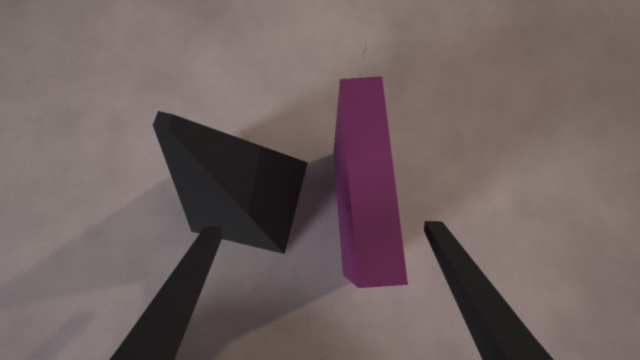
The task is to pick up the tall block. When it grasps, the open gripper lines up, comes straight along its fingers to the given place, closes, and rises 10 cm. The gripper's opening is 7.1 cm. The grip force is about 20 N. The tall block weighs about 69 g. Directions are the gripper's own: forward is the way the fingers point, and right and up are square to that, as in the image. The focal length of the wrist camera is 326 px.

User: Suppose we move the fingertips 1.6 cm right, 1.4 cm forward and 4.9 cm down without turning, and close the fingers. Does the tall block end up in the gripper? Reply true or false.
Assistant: false
